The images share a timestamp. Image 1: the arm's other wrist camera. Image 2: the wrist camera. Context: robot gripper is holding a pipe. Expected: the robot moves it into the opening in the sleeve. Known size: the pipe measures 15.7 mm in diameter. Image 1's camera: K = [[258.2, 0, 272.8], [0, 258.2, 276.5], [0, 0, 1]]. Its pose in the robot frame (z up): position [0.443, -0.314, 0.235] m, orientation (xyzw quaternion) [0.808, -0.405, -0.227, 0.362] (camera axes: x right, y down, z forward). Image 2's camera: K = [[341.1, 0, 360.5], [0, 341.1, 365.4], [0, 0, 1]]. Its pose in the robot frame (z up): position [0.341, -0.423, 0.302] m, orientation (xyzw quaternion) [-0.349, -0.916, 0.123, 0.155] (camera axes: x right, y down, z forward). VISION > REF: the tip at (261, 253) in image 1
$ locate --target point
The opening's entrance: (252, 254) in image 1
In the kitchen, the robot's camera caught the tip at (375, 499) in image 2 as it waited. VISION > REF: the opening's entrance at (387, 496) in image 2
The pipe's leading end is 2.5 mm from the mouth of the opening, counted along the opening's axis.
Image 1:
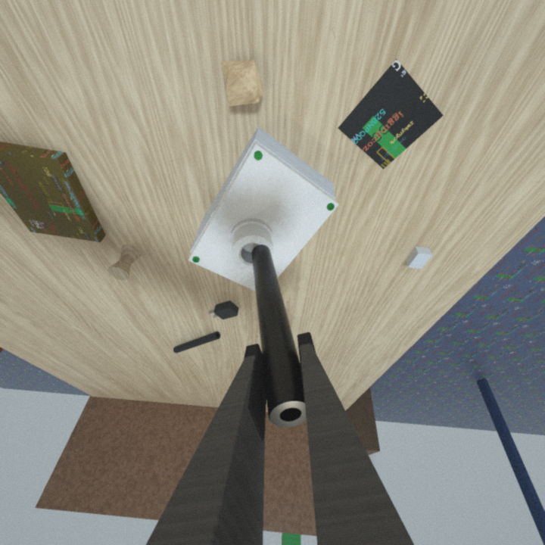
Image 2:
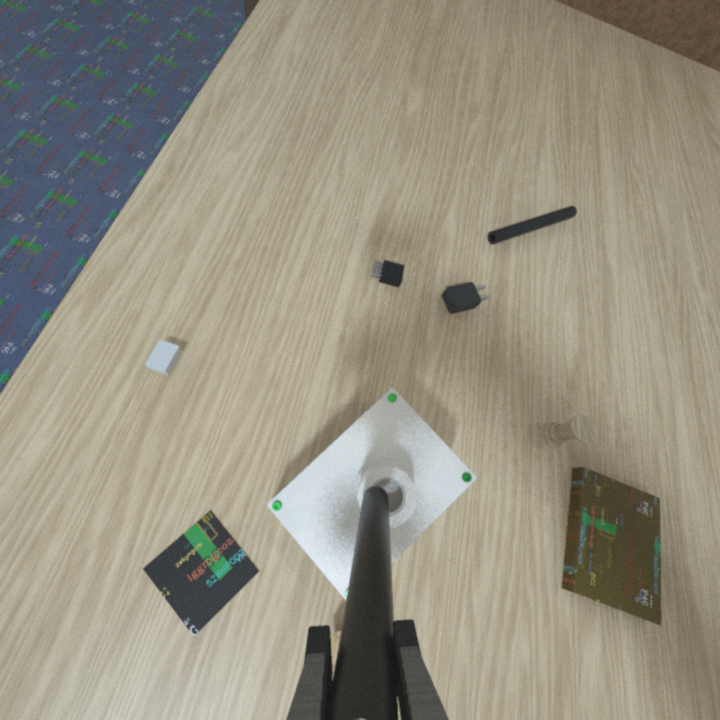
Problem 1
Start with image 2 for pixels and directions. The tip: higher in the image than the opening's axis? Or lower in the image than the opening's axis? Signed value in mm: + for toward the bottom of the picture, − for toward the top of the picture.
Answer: 0.9
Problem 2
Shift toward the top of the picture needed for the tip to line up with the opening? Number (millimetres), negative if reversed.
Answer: 0.9
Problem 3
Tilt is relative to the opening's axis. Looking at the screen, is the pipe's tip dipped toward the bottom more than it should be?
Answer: No
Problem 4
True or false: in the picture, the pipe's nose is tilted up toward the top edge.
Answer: True
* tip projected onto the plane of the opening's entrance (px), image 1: (261, 251)
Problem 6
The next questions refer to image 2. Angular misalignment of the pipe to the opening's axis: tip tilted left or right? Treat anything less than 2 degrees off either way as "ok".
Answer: right
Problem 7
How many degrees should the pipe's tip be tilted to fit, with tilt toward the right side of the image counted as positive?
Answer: -3°
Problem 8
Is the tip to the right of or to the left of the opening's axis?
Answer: left
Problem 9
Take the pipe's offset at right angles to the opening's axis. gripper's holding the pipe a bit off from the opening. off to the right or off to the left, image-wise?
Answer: to the left
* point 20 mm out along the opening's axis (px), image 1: (253, 268)
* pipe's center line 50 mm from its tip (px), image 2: (373, 539)
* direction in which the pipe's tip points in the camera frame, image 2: [0.06, 0.02, 1.00]
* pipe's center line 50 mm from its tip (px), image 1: (266, 284)
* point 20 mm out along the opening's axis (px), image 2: (389, 505)
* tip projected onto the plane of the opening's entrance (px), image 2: (375, 498)
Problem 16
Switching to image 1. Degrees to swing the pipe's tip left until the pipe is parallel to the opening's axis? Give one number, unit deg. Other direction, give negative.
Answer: -2
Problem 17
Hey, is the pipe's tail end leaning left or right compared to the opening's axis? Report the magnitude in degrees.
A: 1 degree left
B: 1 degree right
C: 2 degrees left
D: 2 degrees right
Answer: D
